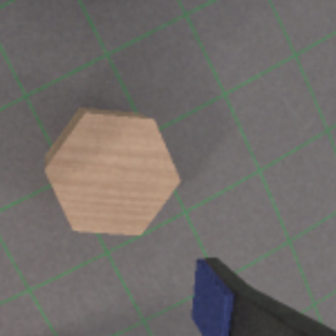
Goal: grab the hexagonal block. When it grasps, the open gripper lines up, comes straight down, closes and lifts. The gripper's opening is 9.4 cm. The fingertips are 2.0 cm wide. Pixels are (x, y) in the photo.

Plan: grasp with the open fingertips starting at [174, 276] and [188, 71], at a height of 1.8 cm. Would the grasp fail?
Yes
